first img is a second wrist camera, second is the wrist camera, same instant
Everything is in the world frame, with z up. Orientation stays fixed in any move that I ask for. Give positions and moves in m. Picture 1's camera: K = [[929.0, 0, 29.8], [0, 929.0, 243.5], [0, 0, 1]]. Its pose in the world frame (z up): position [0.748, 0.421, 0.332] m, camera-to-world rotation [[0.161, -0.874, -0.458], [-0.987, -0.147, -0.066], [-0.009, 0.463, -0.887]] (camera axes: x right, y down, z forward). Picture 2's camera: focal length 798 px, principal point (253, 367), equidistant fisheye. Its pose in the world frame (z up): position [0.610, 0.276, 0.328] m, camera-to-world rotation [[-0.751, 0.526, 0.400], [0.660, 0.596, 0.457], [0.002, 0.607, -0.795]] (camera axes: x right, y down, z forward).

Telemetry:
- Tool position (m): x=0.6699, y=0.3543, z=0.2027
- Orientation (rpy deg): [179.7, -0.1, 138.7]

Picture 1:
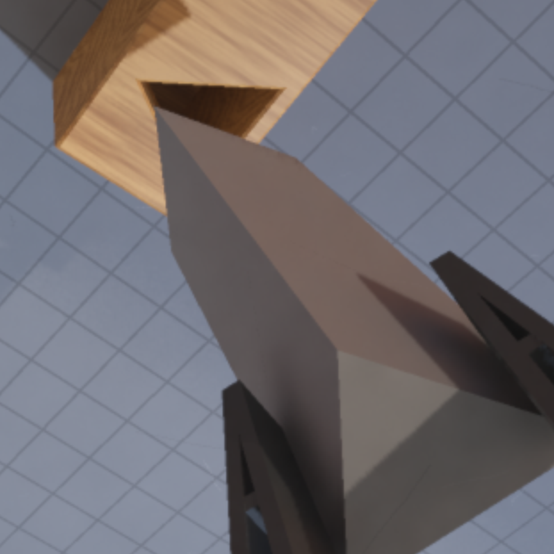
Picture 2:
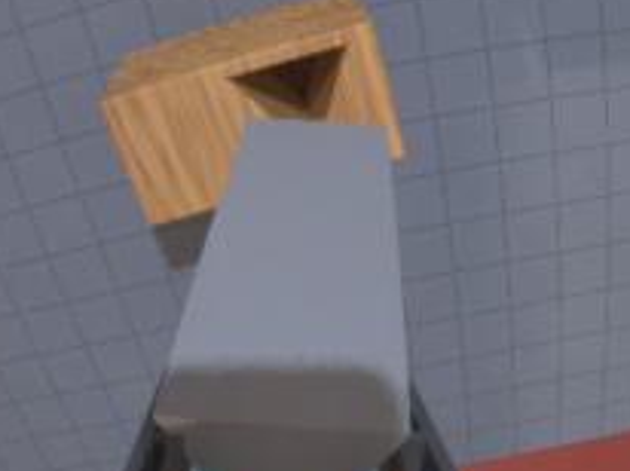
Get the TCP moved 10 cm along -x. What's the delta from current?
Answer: x=-0.1000, y=0.0000, z=0.0000
